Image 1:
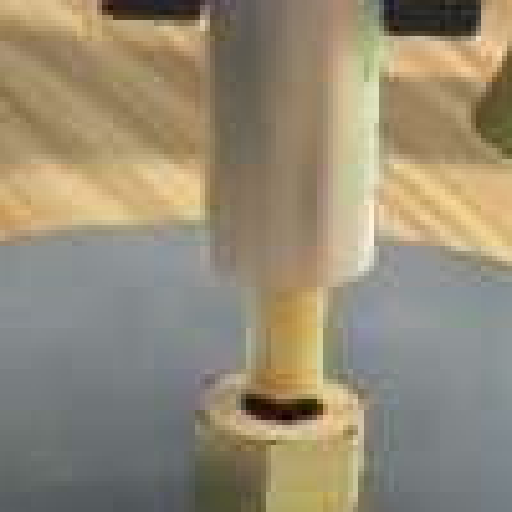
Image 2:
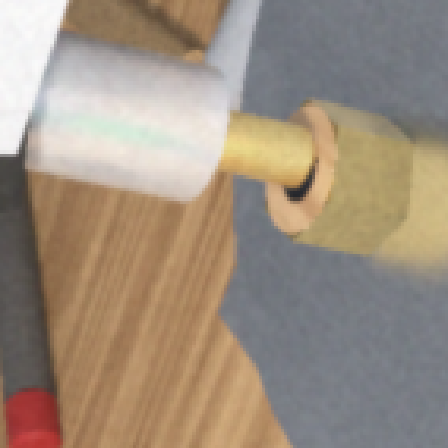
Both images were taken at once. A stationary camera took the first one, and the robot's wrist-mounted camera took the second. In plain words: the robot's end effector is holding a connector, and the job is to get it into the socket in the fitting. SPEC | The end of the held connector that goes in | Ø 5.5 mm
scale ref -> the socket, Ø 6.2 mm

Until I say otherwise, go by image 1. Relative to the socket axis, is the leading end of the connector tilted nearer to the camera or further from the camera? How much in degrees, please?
0.5° further
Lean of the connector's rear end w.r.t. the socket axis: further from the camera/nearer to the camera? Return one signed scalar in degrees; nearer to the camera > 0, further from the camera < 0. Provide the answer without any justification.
+0.5
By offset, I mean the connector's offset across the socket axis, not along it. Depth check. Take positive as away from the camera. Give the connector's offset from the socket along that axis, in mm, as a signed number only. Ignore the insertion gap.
+1.5
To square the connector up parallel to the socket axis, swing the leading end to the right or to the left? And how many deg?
2.0° left
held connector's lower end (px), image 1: [283, 395]
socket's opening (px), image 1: [281, 406]
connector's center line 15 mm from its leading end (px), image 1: [288, 203]
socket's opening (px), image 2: [300, 169]
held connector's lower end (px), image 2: [305, 158]
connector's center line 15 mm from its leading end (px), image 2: [154, 123]
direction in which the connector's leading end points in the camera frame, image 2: [0.95, 0.16, 0.28]
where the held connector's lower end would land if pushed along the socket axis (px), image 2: [308, 159]
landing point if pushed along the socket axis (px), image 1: [283, 397]
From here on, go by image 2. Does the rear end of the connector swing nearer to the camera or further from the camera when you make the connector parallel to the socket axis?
nearer
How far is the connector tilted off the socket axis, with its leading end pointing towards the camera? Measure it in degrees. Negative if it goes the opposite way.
+1.8
